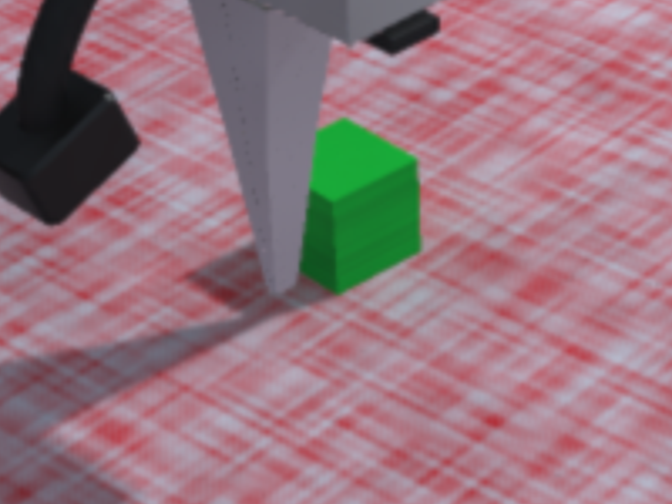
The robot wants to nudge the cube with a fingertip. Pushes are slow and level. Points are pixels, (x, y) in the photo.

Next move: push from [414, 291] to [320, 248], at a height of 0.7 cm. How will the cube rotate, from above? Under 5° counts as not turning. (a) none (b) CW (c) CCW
b
